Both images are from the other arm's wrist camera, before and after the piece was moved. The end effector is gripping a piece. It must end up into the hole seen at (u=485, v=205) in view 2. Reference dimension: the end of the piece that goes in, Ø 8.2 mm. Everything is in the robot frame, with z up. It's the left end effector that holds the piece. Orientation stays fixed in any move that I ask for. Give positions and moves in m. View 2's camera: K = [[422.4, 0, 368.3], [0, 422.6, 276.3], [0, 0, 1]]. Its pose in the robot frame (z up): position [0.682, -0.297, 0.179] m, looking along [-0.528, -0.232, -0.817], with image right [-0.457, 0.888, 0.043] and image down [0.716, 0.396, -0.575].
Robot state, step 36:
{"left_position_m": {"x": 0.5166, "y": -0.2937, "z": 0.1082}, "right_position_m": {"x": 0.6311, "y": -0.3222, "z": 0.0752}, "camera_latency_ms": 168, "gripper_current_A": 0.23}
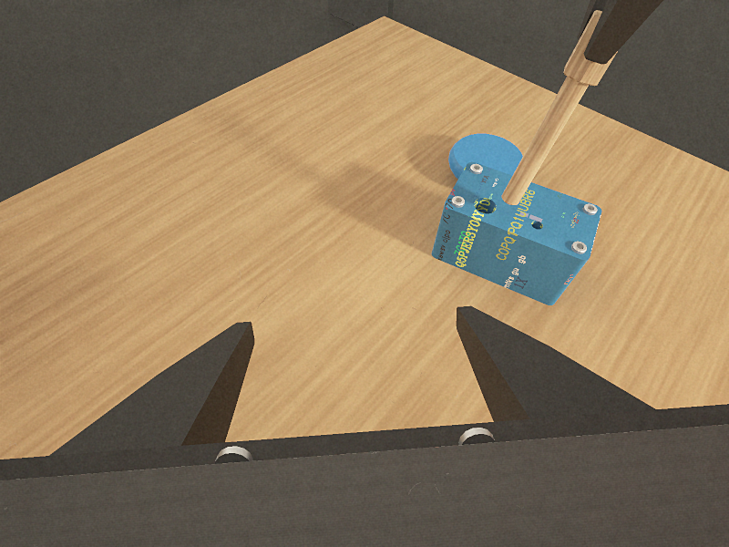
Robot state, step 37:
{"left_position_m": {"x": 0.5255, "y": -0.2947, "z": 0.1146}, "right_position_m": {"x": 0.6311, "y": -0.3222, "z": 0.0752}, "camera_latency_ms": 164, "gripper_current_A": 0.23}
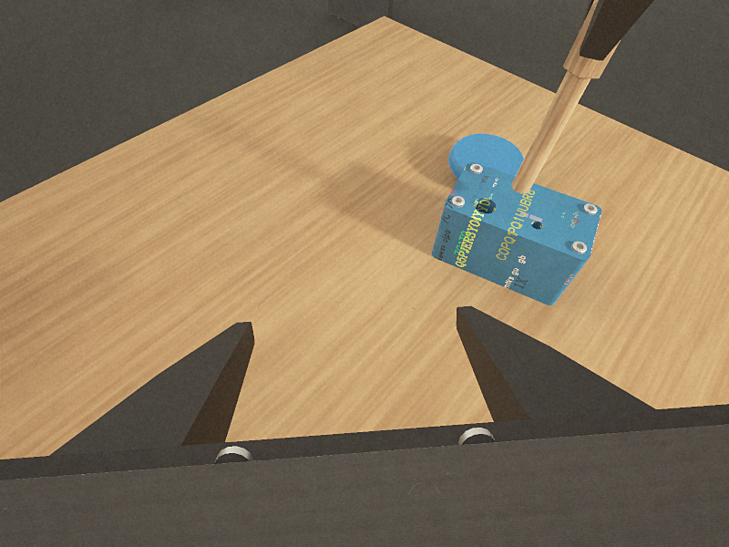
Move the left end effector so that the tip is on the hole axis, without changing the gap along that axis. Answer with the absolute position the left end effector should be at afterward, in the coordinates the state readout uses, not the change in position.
{"x": 0.5291, "y": -0.3060, "z": 0.1146}

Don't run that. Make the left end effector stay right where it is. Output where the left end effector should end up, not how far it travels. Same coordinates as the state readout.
{"x": 0.5255, "y": -0.2947, "z": 0.1146}
